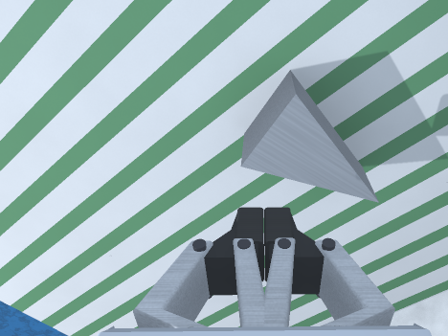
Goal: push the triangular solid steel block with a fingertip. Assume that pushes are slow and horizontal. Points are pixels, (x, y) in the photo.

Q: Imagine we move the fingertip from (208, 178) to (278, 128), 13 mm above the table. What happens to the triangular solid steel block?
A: It slides, and turns clockwise by about 45° (seen from above).
